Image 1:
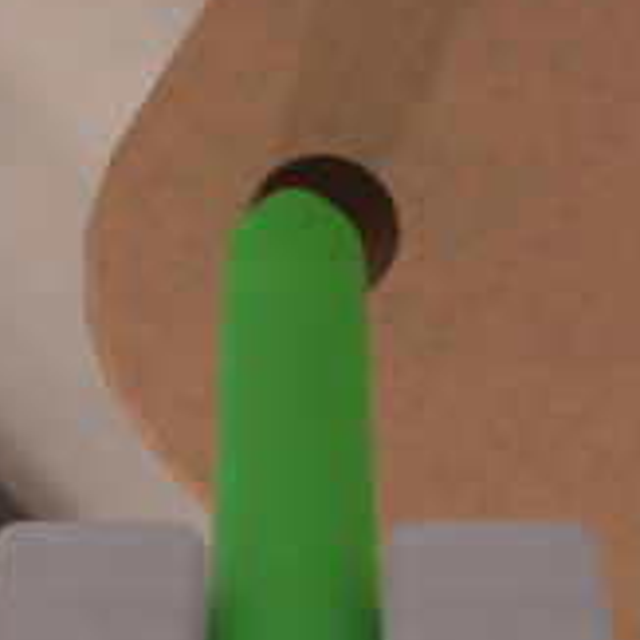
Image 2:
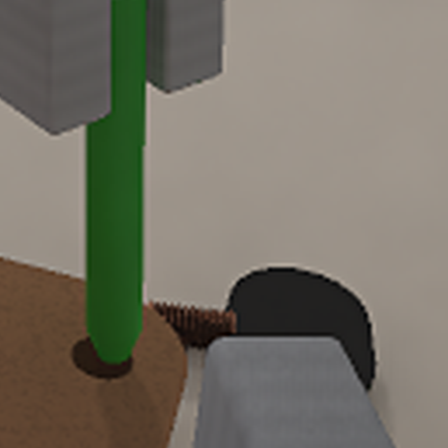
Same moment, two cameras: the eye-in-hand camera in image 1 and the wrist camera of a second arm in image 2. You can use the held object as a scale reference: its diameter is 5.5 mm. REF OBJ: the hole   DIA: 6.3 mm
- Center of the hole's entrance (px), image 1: (322, 230)
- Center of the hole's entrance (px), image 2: (102, 357)
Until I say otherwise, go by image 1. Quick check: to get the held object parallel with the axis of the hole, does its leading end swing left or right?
Right
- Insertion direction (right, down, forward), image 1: [0.09, -0.35, 0.93]
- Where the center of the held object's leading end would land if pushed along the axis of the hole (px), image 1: (295, 222)
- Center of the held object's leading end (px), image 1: (294, 224)
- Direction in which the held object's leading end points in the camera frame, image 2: [0.11, 0.81, 0.58]
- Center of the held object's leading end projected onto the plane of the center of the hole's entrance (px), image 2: (113, 356)
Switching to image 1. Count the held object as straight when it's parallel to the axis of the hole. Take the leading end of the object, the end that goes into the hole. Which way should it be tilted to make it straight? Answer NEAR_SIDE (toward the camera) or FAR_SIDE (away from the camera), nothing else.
FAR_SIDE
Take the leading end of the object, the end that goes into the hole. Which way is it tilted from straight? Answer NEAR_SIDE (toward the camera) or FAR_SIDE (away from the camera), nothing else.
NEAR_SIDE
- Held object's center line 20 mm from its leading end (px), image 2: (114, 182)
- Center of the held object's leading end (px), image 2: (114, 353)
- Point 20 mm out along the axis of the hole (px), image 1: (273, 383)
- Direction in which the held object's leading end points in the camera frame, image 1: [0.00, -0.50, 0.86]
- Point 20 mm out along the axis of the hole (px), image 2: (139, 200)
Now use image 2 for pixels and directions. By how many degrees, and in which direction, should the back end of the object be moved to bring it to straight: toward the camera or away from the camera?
3°, toward the camera
